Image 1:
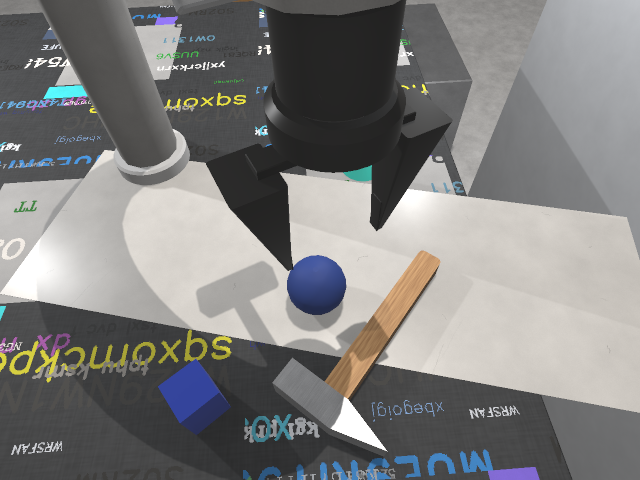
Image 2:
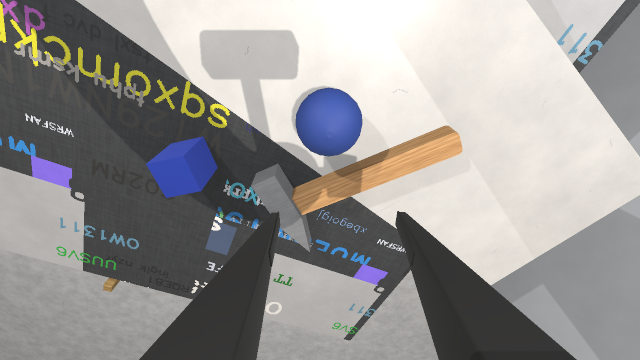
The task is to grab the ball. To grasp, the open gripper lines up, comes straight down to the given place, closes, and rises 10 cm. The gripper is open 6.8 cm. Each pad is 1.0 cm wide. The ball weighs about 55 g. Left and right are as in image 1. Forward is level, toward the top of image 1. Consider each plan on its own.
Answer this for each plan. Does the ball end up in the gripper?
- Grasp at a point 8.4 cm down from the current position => No.
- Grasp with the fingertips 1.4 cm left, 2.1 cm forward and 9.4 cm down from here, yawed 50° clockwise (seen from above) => Yes.
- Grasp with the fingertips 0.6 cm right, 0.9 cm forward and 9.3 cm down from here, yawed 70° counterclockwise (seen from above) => No.
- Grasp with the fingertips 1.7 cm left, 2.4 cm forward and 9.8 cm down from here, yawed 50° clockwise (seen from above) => Yes.
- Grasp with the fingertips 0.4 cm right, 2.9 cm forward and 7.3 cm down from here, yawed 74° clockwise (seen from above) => No.
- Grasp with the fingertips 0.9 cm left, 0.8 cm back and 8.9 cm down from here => No.
